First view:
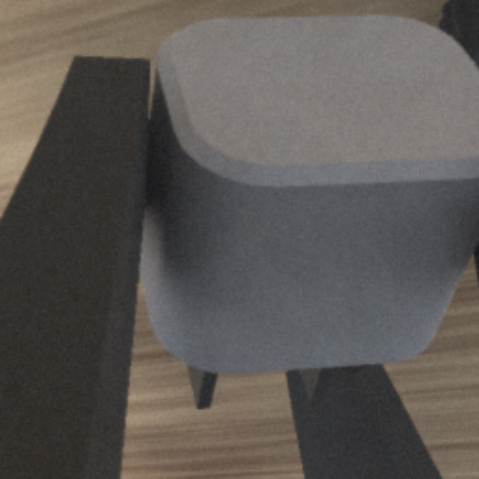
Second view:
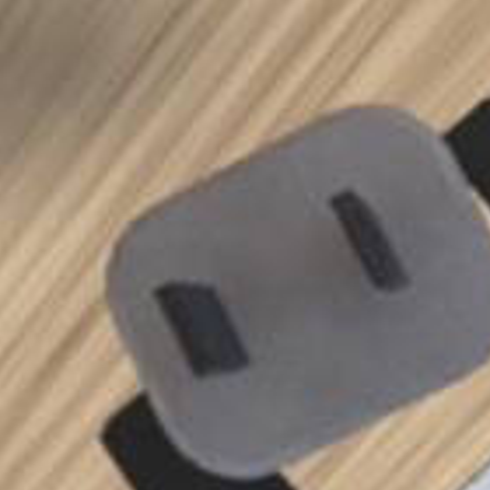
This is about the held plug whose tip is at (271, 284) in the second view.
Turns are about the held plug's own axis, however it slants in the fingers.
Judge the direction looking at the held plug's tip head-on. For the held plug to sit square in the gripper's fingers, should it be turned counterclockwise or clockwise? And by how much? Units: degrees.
counterclockwise, 13 degrees
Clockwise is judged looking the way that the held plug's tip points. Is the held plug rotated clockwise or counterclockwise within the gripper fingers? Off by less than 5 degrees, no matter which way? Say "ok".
counterclockwise
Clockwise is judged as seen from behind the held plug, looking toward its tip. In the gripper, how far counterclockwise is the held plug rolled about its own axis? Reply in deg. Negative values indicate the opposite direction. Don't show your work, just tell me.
13
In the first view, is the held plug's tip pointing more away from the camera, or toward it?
away
